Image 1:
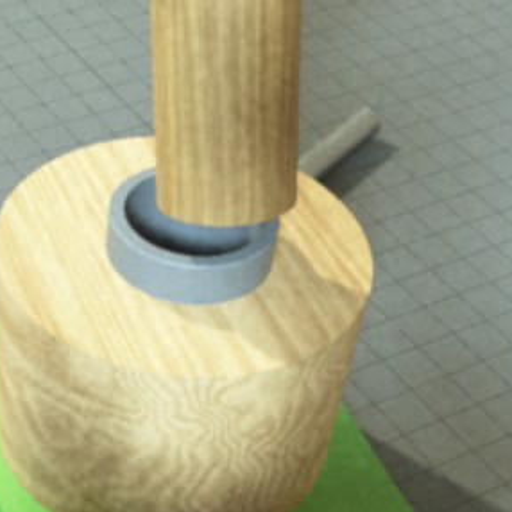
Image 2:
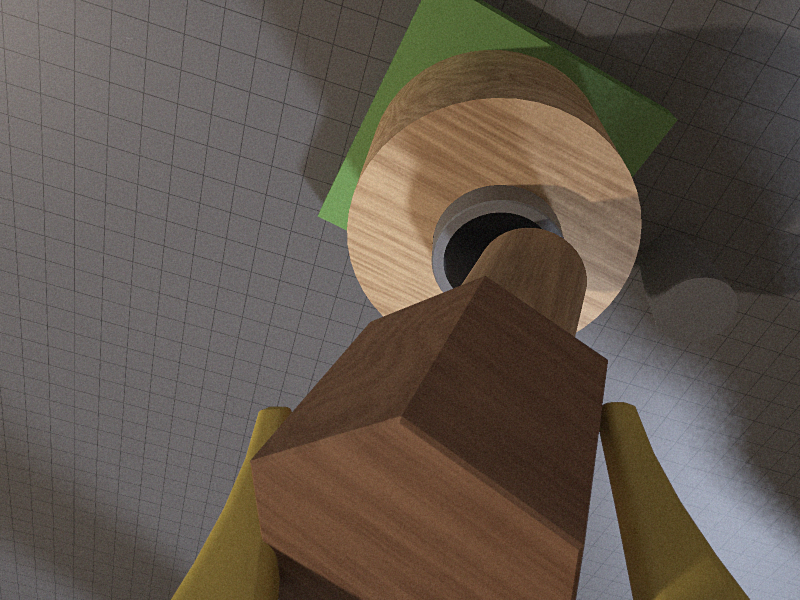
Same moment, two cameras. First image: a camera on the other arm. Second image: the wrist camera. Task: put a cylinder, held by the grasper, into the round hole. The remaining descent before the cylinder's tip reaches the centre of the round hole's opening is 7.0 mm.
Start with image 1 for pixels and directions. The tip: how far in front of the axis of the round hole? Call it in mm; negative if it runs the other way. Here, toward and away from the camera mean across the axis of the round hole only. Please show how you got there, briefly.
Image 1: tip at (226,199), round hole at (194,212)
Image 2: tip at (530,279), round hole at (498,262)
Let g be the gap along the axis, d the offset away from image 1's camera, and s the offset to the right in image 1
s ≈ 5.7 mm
In image 1 it looks 2.9 mm out along the axis: 0.8 g + 0.59 d - 0.01 s = 2.9
In image 2 it looks 4.8 mm out along the axis: 0.5 g - 0.78 d - 0.38 s = 4.8
Solving: g = 7.0 mm, d = -4.5 mm
Answer: 4.5
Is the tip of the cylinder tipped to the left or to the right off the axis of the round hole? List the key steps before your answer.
Tip at (226,199)
30 mm back along its center line: (225,36)
If it were straight, that would be at (248,55)
The difference has a component of 25.1 px to the left
At about 5.83 px/mm, that's 25.1 / 5.83 = 4.3 mm
Its tail end leans asin(4.3 / 30) = 8° that way, so its tip points to the right
Answer: right
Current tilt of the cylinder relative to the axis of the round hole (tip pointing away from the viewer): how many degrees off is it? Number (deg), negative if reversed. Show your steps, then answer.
If it were straight, the cylinder would be seen about 54° from end-on
It's seen about 69° from end-on
Its tail end leans 69 - 54 = 15° away from the viewer, so its tip points toward the viewer
Answer: -15
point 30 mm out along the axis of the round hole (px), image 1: (212,73)
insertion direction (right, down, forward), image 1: [-0.06, 0.69, 0.72]
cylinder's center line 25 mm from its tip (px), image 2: (509,327)
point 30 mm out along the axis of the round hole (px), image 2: (505,335)
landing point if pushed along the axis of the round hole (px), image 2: (527,264)
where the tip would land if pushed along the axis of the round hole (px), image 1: (221,230)
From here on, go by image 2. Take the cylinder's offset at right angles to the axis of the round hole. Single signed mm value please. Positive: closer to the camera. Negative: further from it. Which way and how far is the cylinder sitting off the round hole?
-1.8
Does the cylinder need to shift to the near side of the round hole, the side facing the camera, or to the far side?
near
